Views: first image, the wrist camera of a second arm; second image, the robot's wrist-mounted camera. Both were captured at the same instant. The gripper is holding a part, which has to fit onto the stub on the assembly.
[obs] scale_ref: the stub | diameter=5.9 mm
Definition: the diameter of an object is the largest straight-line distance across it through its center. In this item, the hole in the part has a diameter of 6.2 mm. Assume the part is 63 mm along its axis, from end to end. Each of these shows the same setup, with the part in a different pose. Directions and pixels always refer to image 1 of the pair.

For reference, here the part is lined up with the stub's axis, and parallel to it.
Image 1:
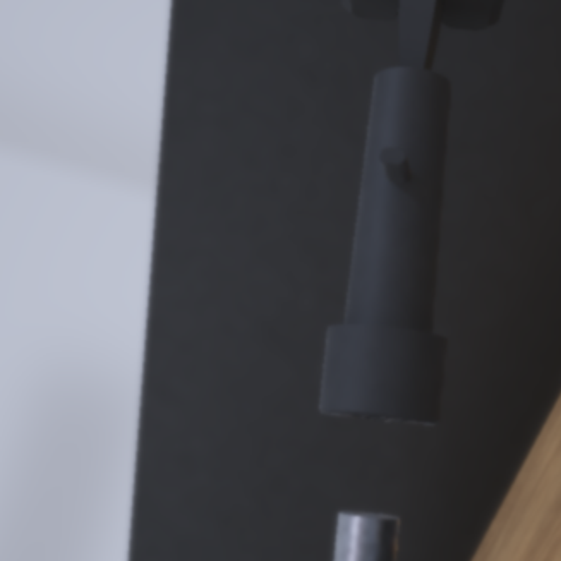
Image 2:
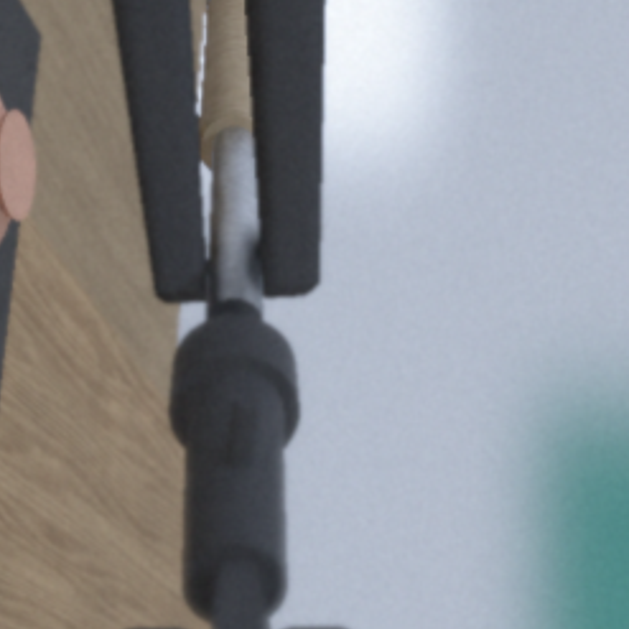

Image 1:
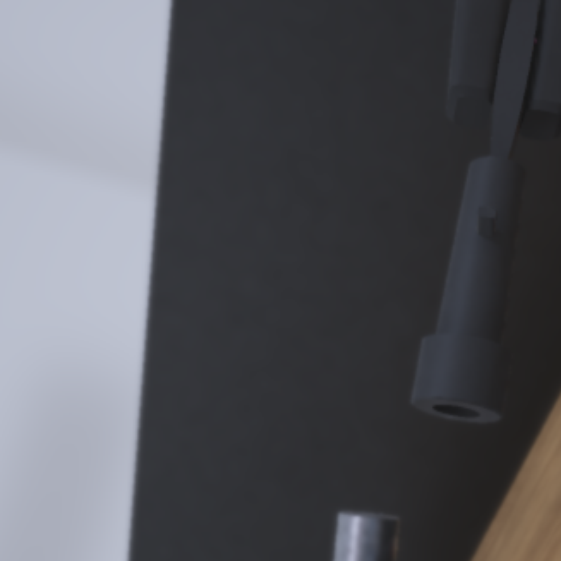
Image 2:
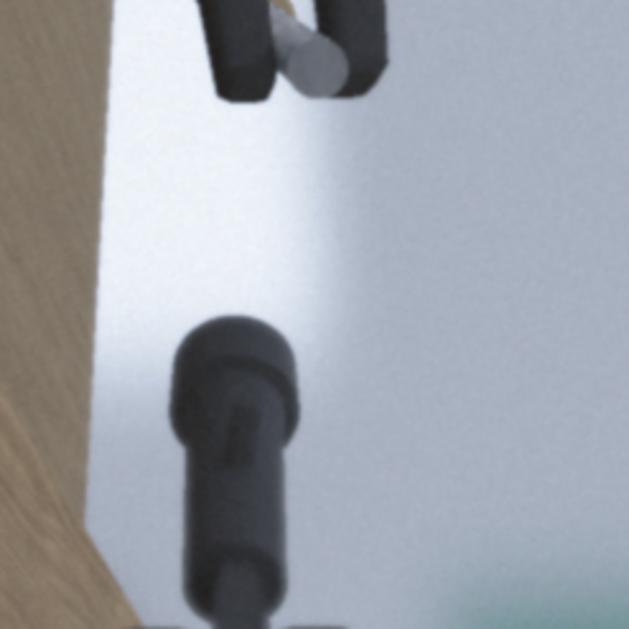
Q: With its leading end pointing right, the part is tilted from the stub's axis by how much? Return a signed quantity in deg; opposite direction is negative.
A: -4.4

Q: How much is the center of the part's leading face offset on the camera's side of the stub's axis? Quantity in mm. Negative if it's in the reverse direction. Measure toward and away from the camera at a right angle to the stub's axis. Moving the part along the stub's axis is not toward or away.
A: -27
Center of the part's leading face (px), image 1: (456, 411)

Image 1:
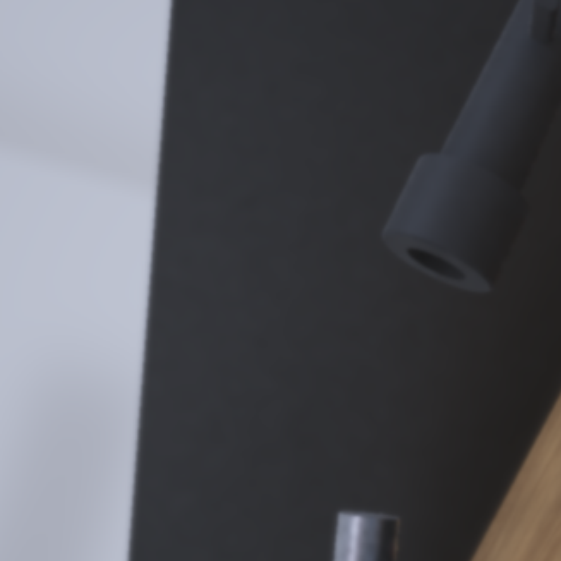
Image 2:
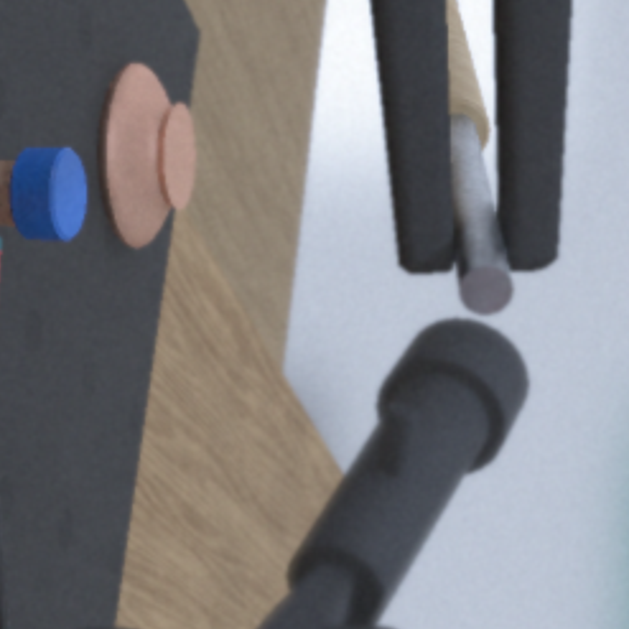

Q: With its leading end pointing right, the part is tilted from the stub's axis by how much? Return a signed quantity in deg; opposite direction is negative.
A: -20.0

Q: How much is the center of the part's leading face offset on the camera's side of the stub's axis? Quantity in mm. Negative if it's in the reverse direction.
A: 3
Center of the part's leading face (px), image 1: (436, 264)

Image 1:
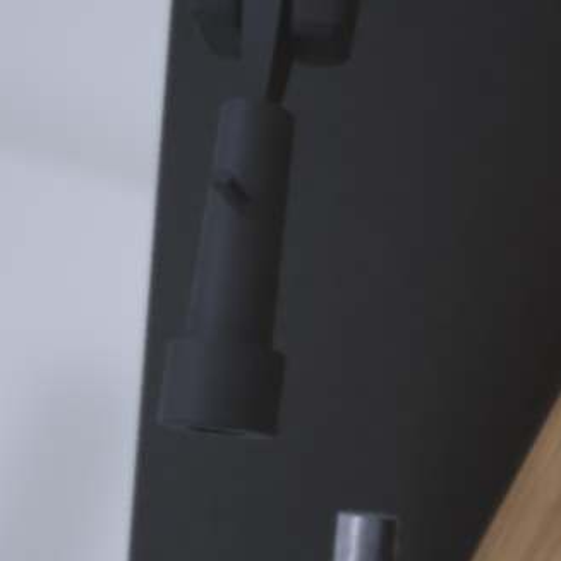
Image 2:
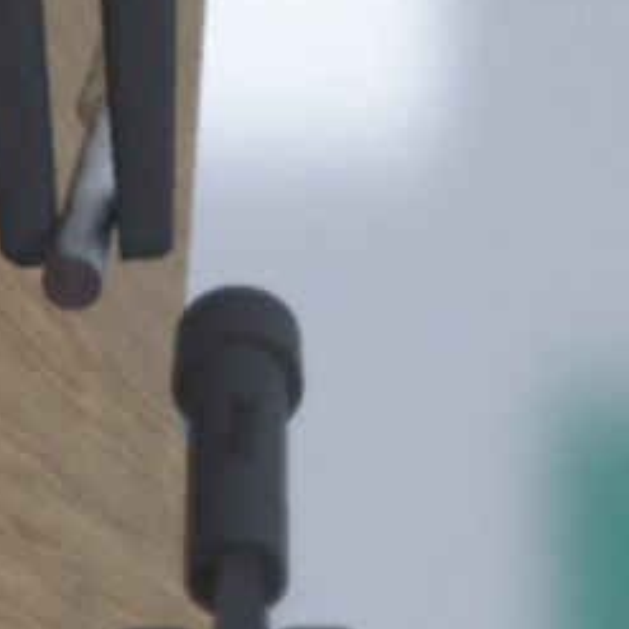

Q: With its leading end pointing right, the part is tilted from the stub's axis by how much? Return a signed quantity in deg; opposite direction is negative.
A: -0.9

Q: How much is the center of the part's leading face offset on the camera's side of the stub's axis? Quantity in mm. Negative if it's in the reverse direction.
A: -4
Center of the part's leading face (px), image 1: (217, 431)
